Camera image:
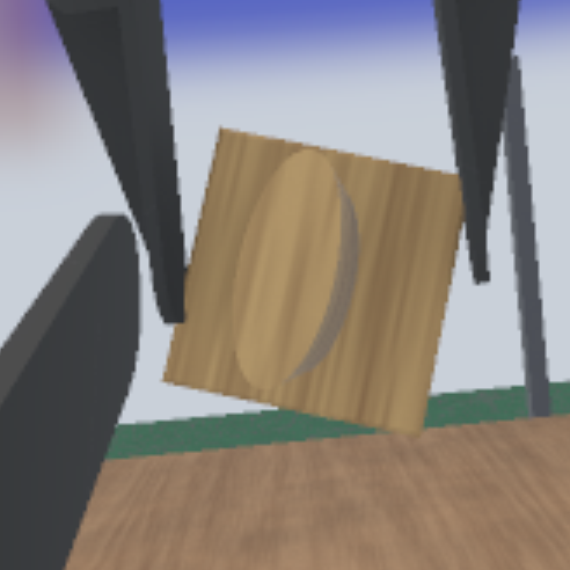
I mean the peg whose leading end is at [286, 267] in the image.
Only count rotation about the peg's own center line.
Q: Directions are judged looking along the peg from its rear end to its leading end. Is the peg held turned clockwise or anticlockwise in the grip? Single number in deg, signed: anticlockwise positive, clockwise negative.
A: 19
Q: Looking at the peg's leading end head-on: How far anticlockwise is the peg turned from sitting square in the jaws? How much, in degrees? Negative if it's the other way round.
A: -19
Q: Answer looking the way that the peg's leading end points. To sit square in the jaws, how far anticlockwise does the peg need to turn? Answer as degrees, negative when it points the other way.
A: -19
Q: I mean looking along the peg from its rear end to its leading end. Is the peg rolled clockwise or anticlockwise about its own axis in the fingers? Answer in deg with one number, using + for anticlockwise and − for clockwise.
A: 19
